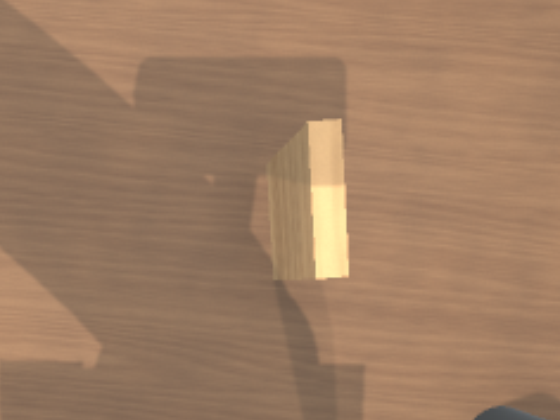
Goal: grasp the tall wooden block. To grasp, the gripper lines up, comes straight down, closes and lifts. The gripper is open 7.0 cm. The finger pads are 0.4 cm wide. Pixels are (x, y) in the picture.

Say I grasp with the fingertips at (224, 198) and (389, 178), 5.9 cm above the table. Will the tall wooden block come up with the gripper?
Yes.
